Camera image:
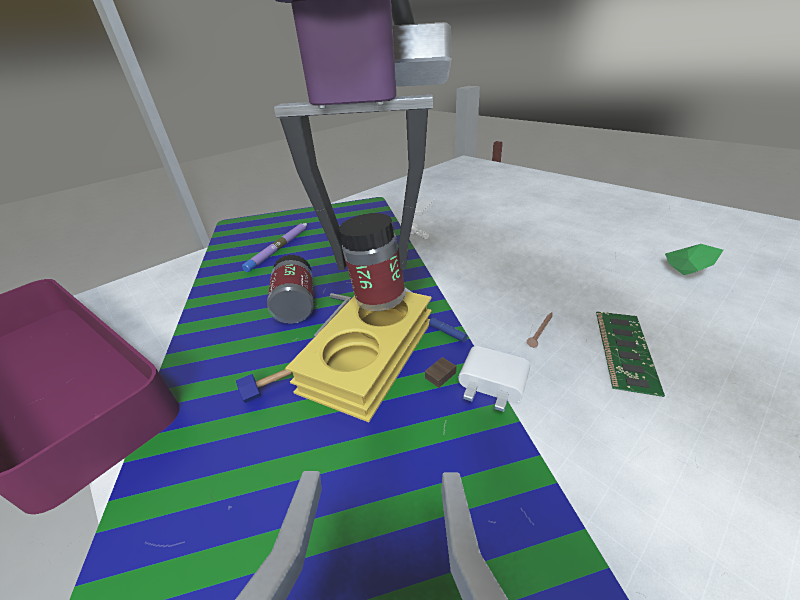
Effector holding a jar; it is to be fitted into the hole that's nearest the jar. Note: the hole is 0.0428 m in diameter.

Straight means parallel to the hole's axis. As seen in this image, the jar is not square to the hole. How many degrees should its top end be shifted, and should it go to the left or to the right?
5 degrees, to the right
